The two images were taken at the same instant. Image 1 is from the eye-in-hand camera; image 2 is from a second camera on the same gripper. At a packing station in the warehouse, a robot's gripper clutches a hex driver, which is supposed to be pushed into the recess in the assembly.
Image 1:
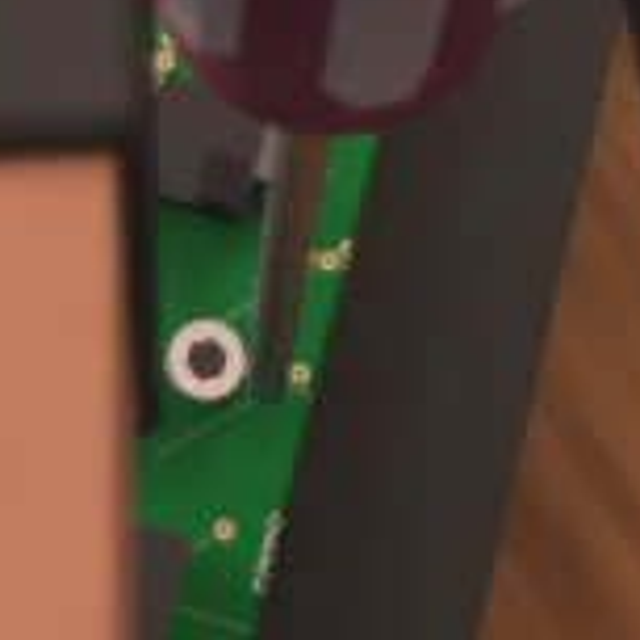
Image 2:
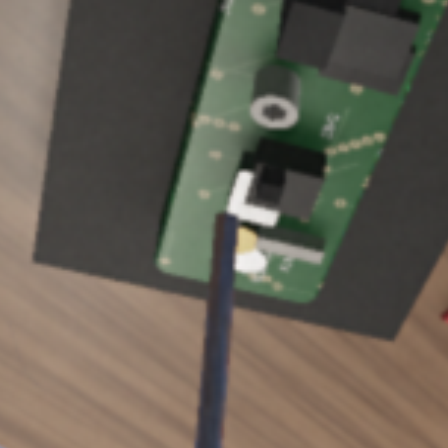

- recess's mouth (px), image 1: [206, 359]
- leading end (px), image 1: [265, 385]
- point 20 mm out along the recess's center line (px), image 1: [214, 331]
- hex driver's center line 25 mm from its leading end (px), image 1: [278, 296]
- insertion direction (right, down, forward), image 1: [0.04, 0.34, 0.94]
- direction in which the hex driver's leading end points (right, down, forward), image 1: [0.05, 0.46, 0.88]
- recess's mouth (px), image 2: [274, 112]
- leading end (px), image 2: [227, 216]
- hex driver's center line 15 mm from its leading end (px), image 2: [218, 330]
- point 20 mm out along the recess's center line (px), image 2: [259, 244]
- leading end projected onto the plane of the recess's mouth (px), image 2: [242, 90]
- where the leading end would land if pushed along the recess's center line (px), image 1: [253, 408]

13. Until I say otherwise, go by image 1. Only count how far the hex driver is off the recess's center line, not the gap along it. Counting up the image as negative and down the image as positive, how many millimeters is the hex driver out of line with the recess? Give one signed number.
+3.8 mm

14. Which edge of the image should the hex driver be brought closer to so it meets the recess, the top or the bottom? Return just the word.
top

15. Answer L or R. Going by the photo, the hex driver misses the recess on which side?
R

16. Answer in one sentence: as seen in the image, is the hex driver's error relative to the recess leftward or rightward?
Its error is rightward.

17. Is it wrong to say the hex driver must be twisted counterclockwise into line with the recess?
Yes

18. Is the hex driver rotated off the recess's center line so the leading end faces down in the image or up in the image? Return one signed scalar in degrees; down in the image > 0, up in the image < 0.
8

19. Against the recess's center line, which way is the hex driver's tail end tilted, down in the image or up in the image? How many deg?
8 deg up

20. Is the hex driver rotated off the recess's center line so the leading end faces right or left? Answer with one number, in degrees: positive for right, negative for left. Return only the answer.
1
